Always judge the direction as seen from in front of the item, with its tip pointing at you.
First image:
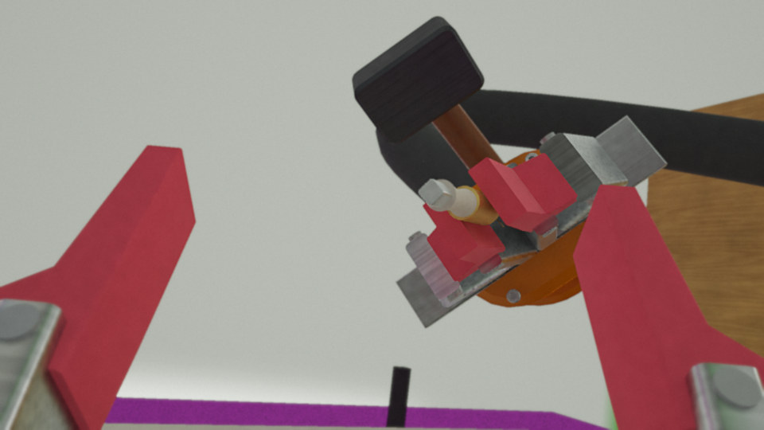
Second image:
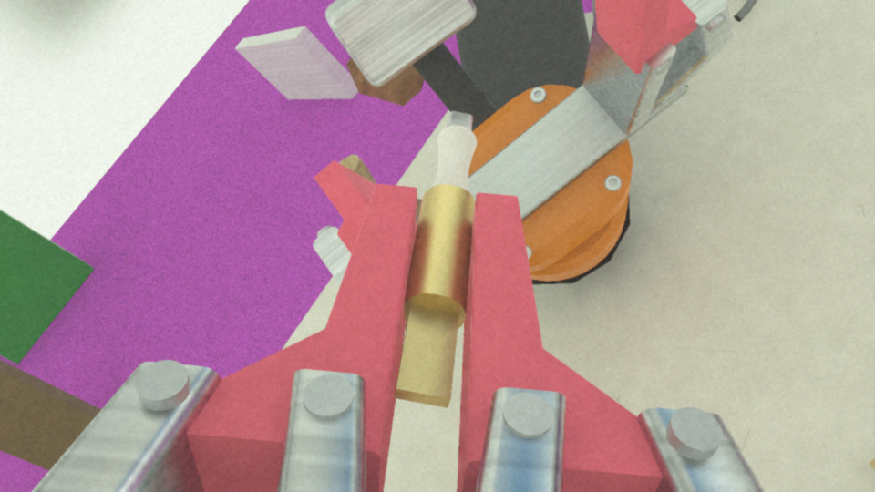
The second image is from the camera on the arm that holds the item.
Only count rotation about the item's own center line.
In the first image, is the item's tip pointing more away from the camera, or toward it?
toward
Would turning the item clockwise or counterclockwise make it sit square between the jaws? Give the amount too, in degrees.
clockwise, 6 deg
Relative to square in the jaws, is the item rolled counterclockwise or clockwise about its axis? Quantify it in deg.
counterclockwise, 6 deg
